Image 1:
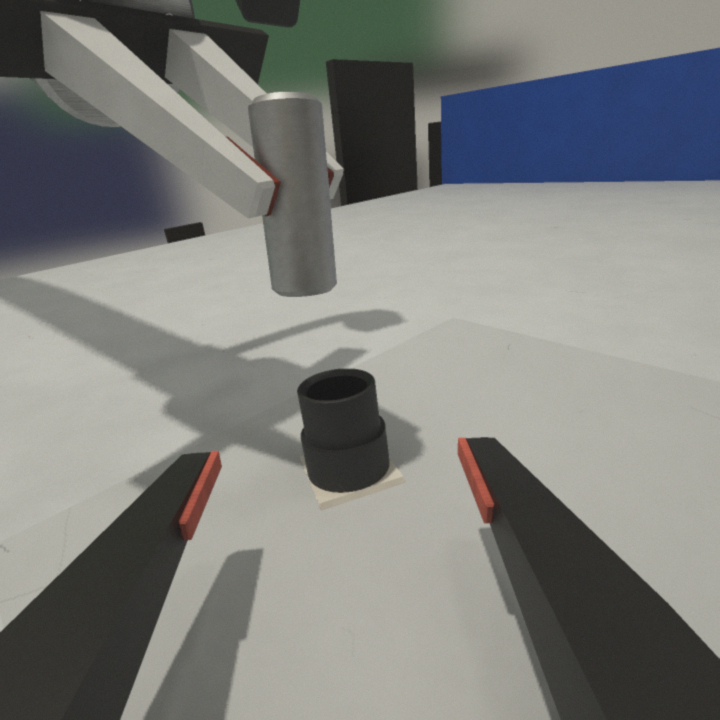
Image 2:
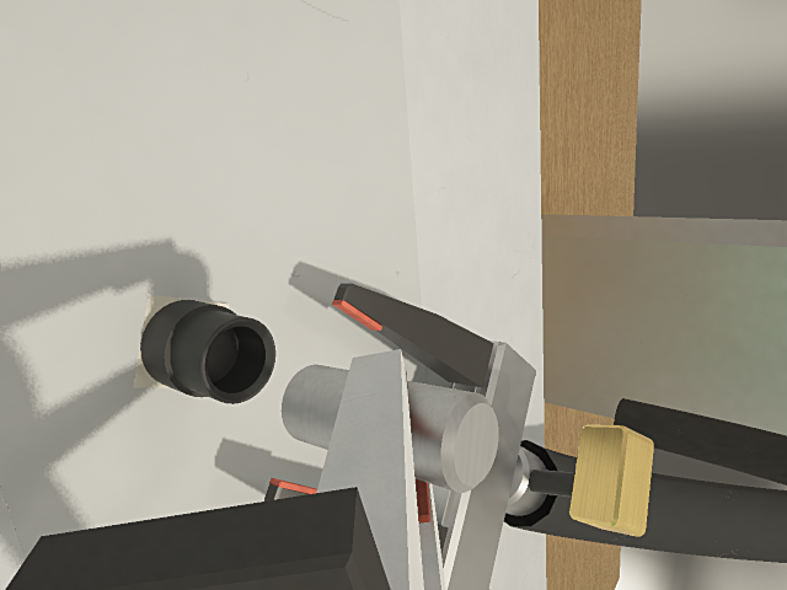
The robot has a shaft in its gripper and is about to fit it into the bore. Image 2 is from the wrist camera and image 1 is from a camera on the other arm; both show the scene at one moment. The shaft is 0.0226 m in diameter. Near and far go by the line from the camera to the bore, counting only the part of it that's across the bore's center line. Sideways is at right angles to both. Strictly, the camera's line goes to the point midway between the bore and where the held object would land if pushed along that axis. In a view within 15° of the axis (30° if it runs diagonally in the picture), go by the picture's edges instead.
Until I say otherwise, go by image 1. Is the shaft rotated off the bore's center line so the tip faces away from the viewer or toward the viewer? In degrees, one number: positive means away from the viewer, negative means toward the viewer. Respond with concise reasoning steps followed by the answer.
If it were straight, the shaft would be seen about 78° from end-on
It's seen about 80° from end-on
Its tail end leans 80 - 78 = 2° away from the viewer, so its tip points toward the viewer
Answer: -2
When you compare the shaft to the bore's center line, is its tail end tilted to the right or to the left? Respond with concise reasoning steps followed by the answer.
Tip at [305, 291]
50 mm back along its center line: [288, 132]
If it were straight, that would be at [278, 132]
The difference has a component of 9.2 px to the right
At about 3.25 px/mm, that's 9.2 / 3.25 = 2.8 mm
Its tail end leans asin(2.8 / 50) = 3° that way, so its tip points to the left
Answer: Right
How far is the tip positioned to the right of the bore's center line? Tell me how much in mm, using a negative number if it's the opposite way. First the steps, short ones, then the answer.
Tip at [305, 291], bore at [335, 383]
Gap along the axis ≈ 36.8 mm
Pushed straight in, it lands at [321, 386]
Its miss has a component of 15.1 px to the left
Scale that way ≈ 2.65 px/mm
Offset = 15.1 / 2.65 = 5.7 mm
Answer: -5.7
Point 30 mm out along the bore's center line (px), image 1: [324, 307]
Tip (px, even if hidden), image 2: [307, 401]
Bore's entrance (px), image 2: [241, 360]
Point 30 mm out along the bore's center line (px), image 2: [298, 378]
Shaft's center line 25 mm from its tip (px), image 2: [368, 417]
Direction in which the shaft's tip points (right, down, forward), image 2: [-0.75, -0.04, 0.66]
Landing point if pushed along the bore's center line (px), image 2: [236, 377]
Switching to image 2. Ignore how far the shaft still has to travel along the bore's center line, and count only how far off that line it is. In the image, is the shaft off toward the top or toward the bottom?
Bottom
